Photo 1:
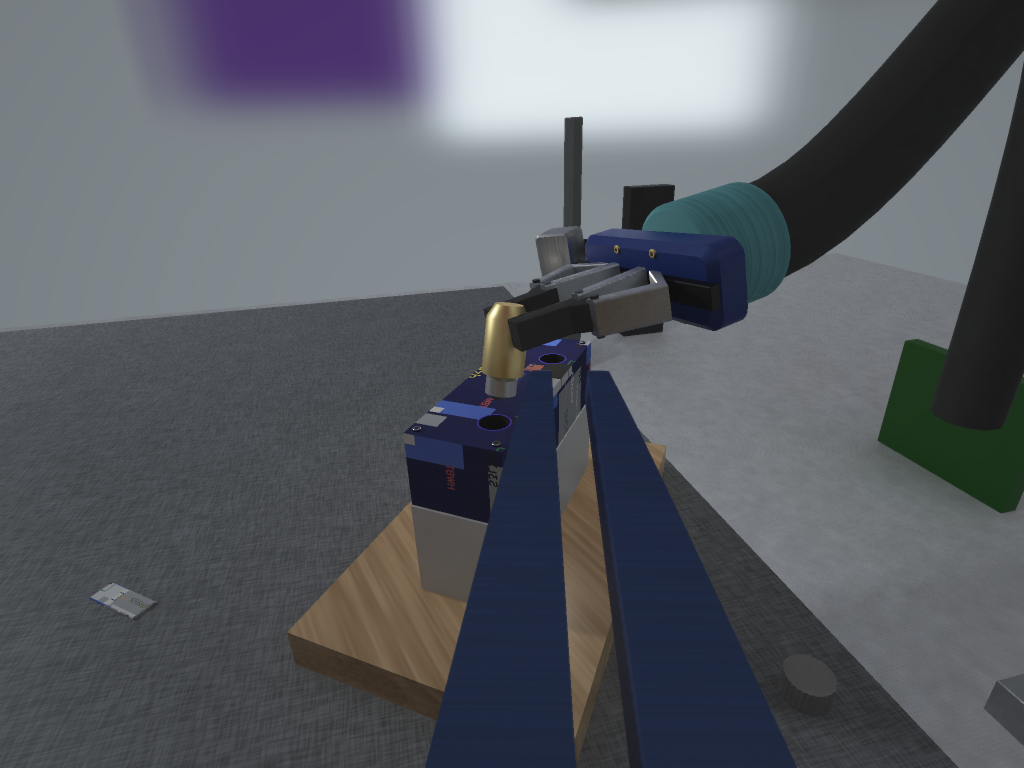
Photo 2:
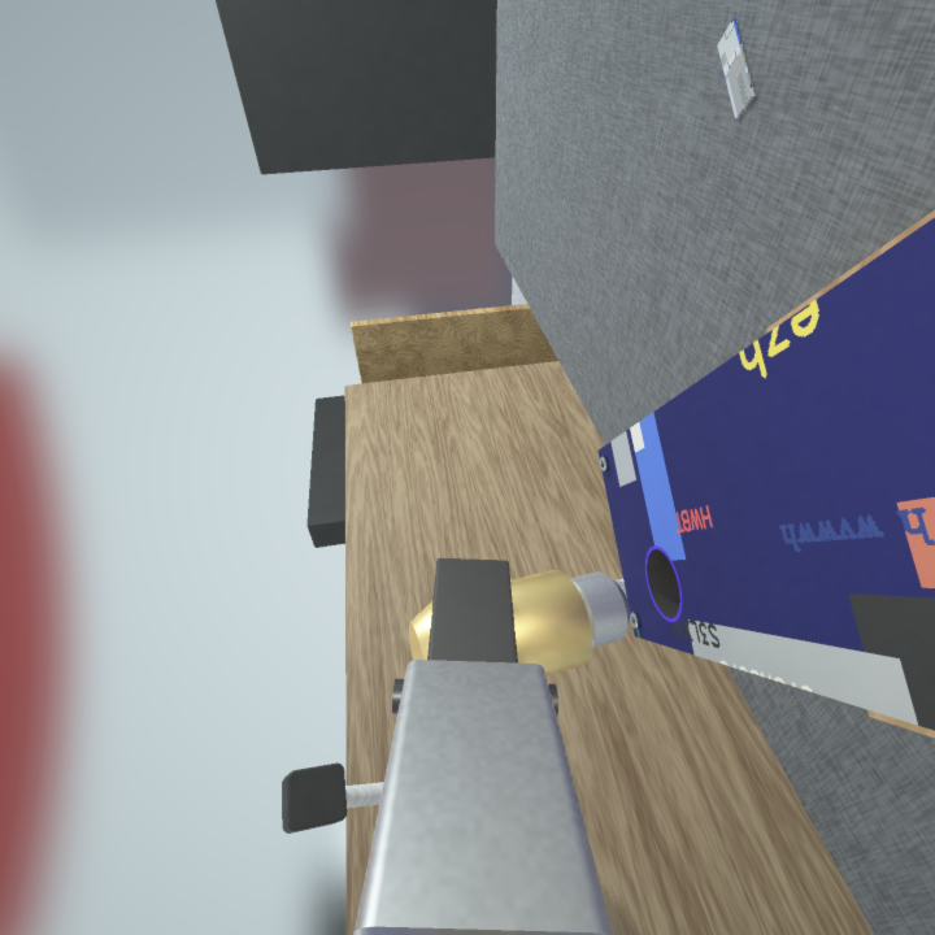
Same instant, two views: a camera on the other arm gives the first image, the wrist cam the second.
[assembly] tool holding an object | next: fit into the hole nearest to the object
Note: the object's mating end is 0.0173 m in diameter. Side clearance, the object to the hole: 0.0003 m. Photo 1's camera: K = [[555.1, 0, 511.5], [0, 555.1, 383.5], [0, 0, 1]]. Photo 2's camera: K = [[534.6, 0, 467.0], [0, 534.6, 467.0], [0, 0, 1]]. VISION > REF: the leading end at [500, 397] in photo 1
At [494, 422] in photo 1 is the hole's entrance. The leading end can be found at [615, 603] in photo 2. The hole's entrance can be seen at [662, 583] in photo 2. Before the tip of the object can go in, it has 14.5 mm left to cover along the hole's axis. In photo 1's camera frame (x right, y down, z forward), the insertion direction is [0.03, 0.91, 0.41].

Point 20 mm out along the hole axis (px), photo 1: [492, 389]
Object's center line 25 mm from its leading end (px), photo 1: [504, 353]
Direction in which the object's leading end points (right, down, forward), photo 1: [-0.10, 0.96, 0.26]
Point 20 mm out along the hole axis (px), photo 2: [588, 595]
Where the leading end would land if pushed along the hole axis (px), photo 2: [670, 594]
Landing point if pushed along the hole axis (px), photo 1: [501, 420]
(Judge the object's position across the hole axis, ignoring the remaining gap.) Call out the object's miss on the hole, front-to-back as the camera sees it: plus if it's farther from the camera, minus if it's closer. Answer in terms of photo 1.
+1.7 mm
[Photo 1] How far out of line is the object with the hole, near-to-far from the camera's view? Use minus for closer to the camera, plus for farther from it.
+1.7 mm
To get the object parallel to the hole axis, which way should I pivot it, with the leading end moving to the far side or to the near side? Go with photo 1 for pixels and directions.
Far side
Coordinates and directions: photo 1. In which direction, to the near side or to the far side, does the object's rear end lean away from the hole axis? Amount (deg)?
9° to the far side
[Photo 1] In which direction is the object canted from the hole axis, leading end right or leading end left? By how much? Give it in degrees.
8° left
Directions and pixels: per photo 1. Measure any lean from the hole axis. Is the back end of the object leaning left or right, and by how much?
Right, 8°
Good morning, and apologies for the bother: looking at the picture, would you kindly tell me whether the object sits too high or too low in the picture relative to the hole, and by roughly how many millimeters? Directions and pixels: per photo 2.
Too low, by 3.1 mm
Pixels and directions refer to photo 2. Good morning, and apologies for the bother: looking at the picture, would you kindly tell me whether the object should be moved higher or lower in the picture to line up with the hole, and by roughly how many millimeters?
Higher, by 3.1 mm
